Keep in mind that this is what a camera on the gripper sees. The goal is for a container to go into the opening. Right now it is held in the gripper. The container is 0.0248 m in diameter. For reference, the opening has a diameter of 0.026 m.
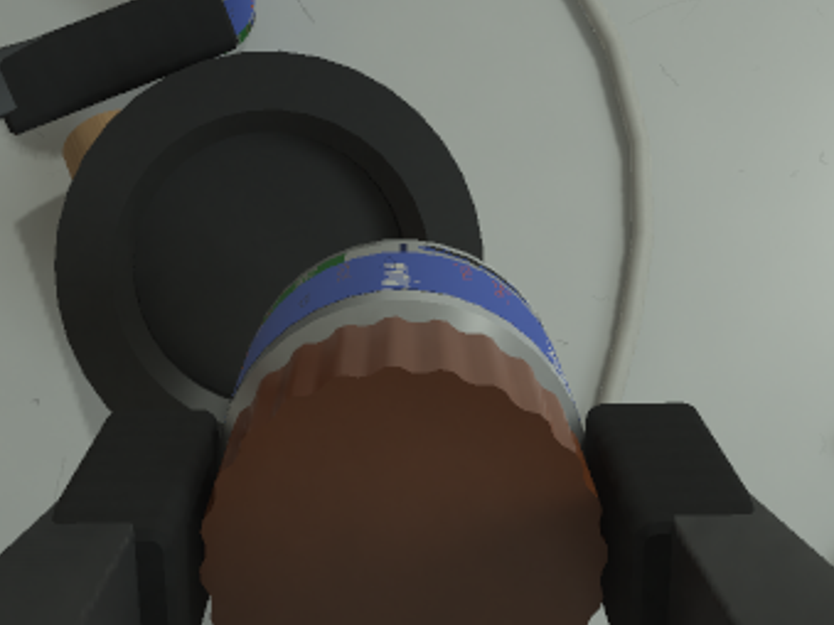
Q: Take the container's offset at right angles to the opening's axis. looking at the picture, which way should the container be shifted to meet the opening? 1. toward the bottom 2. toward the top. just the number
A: 2
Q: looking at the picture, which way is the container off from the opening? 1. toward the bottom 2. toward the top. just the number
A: 1
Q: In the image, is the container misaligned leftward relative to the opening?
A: No
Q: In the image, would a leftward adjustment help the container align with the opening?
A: Yes
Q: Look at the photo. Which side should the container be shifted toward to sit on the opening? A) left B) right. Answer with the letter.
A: A
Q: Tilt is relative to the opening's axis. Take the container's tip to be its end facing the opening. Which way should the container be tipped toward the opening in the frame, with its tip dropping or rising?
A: dropping
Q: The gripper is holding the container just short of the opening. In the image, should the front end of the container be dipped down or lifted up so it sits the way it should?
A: down
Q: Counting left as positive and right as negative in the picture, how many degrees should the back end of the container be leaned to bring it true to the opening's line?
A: -8°
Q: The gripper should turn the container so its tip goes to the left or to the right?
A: So the tip goes to the left.
